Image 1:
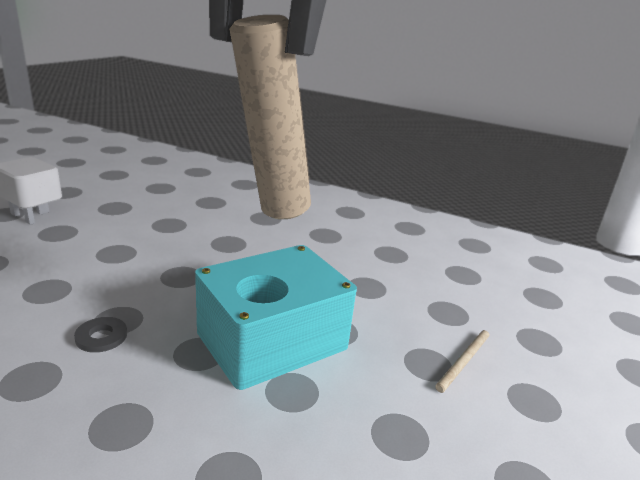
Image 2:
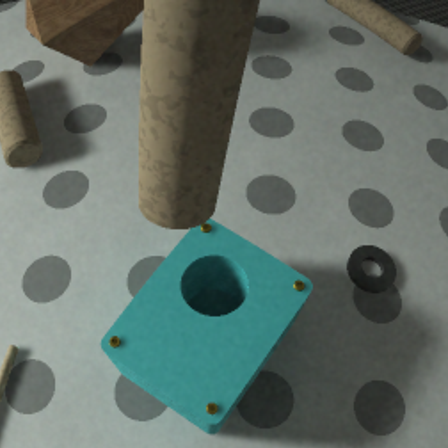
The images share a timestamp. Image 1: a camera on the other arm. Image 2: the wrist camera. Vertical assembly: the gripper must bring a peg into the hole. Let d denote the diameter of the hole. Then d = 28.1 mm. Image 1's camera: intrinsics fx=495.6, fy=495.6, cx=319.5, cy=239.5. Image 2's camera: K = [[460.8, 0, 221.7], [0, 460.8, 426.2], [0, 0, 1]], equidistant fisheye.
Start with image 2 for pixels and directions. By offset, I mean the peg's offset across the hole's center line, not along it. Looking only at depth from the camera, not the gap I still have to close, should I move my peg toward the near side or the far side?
Toward the near side.

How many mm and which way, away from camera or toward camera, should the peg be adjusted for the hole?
4.9 mm toward the camera.

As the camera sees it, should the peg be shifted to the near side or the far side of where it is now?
the near side

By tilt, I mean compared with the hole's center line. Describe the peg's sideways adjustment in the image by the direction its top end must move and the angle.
Left, 7°

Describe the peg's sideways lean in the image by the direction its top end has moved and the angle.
Right, 7°

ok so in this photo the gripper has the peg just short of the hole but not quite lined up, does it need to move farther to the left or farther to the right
farther to the right

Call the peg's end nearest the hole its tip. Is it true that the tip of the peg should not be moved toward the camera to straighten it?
Yes
